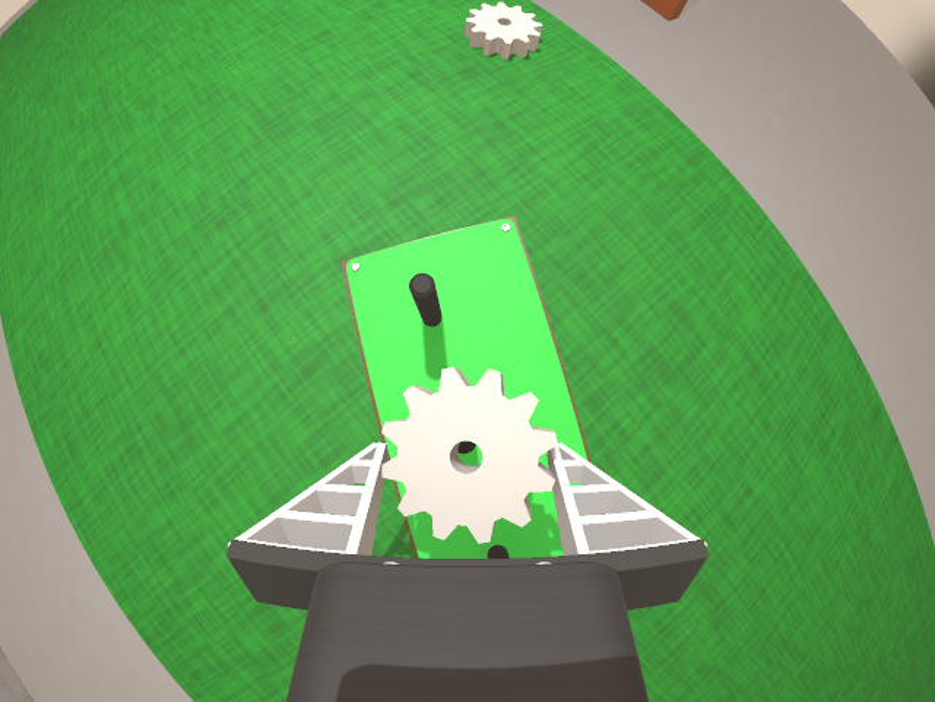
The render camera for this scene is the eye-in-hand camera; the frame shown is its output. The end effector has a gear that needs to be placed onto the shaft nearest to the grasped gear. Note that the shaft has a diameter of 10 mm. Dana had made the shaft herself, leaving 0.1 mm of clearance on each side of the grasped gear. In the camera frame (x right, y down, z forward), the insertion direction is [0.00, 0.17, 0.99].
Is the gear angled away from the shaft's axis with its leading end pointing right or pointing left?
Right
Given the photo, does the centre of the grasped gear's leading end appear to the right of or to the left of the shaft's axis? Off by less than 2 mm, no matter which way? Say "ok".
Right
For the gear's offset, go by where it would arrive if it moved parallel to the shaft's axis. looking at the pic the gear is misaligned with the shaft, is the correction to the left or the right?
to the left
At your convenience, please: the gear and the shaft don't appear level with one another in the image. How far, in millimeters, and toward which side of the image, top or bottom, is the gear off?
Toward the bottom, 3.7 mm
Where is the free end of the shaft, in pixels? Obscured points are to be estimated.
[463, 440]
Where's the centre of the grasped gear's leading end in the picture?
[472, 451]
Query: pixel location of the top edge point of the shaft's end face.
[463, 430]
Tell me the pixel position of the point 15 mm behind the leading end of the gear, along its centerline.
[466, 457]
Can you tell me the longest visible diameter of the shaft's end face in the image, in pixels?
20 px
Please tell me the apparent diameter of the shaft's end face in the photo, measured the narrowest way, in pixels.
19 px
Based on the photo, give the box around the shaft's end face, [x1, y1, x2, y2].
[453, 430, 473, 449]
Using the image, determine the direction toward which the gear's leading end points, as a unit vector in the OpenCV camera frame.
[0.13, 0.12, 0.98]
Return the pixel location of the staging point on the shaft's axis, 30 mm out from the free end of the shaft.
[462, 443]
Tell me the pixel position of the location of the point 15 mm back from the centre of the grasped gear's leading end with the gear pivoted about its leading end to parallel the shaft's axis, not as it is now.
[472, 454]
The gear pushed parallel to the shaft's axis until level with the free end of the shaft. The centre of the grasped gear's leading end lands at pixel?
[472, 450]
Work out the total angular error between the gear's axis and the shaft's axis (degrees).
8.3°
